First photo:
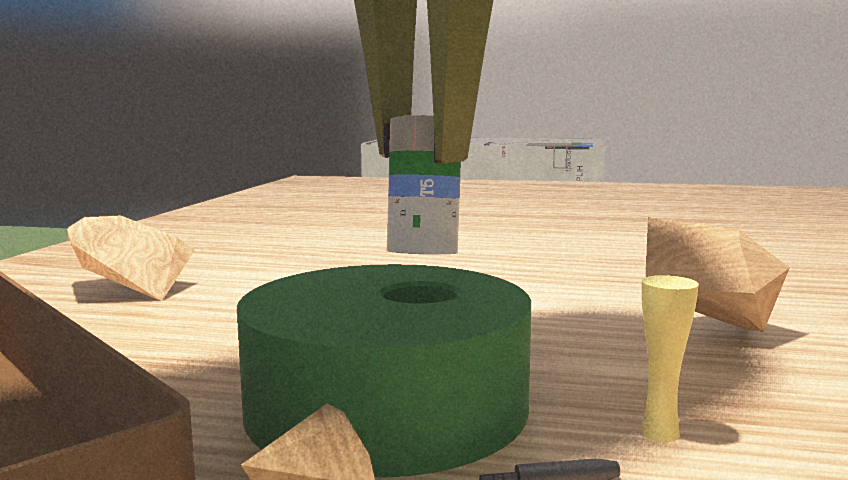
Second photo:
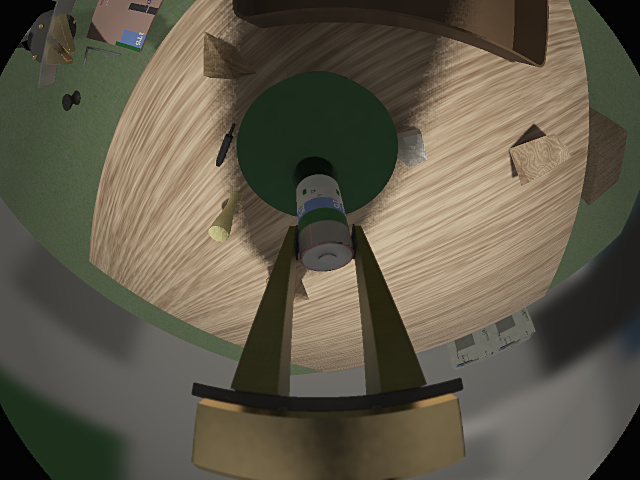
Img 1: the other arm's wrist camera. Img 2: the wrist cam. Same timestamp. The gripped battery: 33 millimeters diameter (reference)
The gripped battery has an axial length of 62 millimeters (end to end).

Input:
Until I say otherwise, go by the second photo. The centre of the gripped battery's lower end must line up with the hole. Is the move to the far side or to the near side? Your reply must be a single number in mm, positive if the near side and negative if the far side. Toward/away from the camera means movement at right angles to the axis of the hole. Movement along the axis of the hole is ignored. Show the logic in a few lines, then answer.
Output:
The second photo: tip at [317, 191], hole at [314, 176]
The first photo: tip at [422, 252], hole at [420, 291]
Let g be the gap along the axis, d the offset away from the second photo's camera, and s the offset to the right in the second photo
s ≈ 2.9 mm
In the second photo it looks 11.6 mm out along the axis: 0.48 g + 0.87 d - 0.01 s = 11.6
In the first photo it looks 18.1 mm out along the axis: 0.96 g + 0.17 d + 0.21 s = 18.1
Solving: g = 17.6 mm, d = 3.7 mm
So: 3.7
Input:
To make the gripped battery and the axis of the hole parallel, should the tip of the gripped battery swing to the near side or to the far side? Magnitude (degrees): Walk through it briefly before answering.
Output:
If it were straight, the gripped battery would be seen about 33° from end-on
It's seen about 41° from end-on
Its tail end leans 41 - 33 = 8° to the far side, so its tip points to the near side
So: Far side, 8°
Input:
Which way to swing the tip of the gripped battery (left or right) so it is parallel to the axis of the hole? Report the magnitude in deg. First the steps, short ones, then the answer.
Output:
Tip at [317, 191]
50 mm back along its center line: [325, 243]
If it were straight, that would be at [317, 236]
The difference has a component of 8.3 px right
At about 1.63 px/mm, that's 8.3 / 1.63 = 5.1 mm
Its tail end leans asin(5.1 / 50) = 6° that way, so its tip points left
So: Right, 6°
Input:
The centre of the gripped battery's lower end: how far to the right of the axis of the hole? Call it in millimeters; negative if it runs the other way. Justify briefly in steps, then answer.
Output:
Tip at [317, 191], hole at [314, 176]
Gap along the axis ≈ 17.6 mm
Pushed straight in, it lands at [317, 180]
Its miss has a component of 3.5 px right
Scale that way ≈ 1.21 px/mm
Offset = 3.5 / 1.21 = 2.9 mm
So: 2.9
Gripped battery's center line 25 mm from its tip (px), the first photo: [423, 198]
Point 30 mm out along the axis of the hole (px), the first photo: [419, 227]
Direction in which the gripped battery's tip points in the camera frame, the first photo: [-0.03, 1.00, 0.04]
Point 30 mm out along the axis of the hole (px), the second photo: [313, 196]
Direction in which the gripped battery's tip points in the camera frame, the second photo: [-0.10, -0.79, 0.60]
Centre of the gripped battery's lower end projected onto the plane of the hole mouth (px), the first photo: [422, 289]
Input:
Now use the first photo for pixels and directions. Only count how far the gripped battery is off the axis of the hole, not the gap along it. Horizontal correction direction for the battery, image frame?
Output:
left
